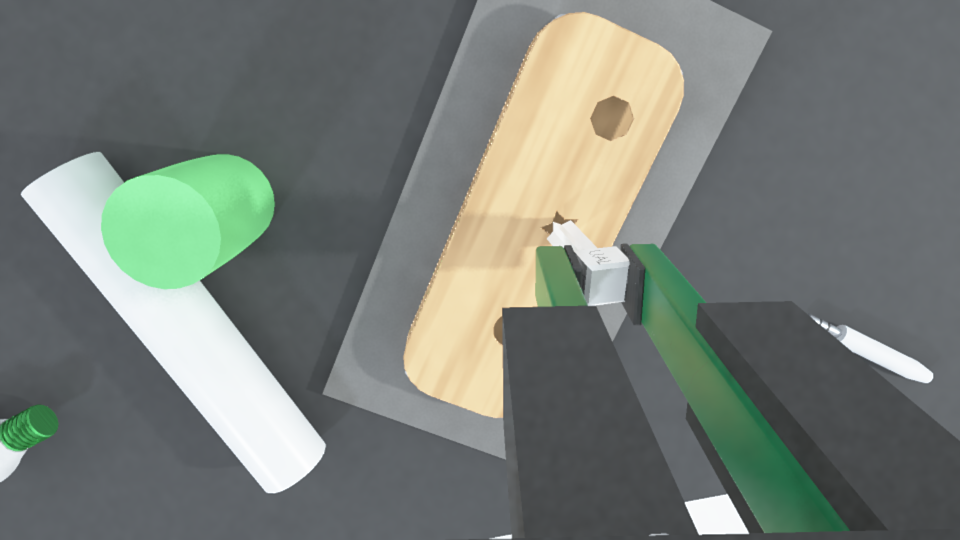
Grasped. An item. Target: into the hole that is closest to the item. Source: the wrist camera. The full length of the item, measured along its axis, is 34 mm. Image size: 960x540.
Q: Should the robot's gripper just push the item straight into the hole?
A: No. Tilt the item's tail end 13 deg left and 12 deg up in the image, pivoting on its tip. Turn it 24 deg clockwise, as seen from its tail end. Then push it straight in.
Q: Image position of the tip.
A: (561, 232)
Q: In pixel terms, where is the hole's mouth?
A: (560, 229)
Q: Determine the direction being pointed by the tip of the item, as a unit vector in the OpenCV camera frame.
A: [-0.25, -0.46, 0.85]
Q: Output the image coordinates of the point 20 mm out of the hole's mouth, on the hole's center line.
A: (571, 245)
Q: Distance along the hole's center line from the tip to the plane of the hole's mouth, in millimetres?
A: 2.8 mm
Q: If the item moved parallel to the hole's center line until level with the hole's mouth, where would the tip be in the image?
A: (559, 230)
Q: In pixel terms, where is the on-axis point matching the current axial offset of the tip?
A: (561, 231)
